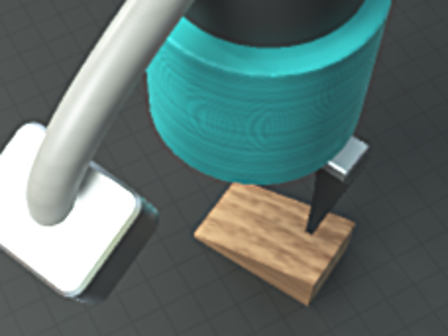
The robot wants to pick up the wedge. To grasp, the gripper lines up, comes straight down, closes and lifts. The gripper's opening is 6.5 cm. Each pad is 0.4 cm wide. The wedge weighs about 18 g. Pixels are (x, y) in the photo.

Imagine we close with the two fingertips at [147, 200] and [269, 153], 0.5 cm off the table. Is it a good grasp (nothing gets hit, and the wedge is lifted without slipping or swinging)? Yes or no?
No
